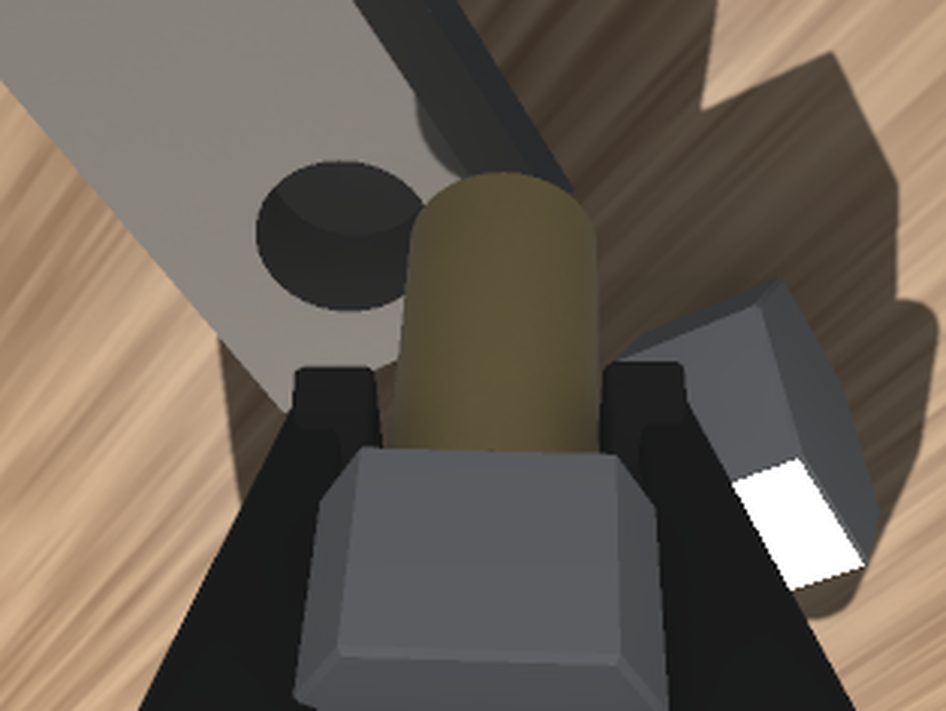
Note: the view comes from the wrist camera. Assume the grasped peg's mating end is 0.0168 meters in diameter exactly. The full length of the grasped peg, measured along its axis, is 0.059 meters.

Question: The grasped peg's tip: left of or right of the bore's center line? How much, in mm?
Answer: right, 14.8 mm

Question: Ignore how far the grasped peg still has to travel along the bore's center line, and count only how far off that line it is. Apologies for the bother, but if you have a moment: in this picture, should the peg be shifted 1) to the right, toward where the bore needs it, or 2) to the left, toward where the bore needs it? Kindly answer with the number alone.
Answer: 2

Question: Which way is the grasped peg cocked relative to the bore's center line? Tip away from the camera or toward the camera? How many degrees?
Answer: toward, 5.4°

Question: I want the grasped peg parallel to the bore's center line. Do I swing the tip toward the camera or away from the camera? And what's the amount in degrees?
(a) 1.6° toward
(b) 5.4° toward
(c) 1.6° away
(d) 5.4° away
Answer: d

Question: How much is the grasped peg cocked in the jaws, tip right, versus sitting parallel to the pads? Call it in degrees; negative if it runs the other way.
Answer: 2.5

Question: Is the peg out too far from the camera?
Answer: No

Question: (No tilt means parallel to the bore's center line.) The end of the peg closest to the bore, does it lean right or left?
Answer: It leans right.

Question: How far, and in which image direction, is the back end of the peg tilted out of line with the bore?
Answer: 2.2° to the left

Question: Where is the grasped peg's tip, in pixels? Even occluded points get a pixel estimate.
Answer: (504, 234)

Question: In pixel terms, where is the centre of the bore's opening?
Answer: (345, 238)

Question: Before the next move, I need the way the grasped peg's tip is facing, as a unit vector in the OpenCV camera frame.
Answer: [0.04, -0.74, 0.67]

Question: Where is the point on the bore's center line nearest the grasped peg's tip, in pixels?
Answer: (340, 282)

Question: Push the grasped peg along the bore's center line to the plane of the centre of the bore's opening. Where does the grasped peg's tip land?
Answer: (502, 192)

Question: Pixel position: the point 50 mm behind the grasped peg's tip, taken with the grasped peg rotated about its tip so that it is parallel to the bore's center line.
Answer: (515, 641)

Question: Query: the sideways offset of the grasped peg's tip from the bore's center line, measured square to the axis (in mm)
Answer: 15.9 mm
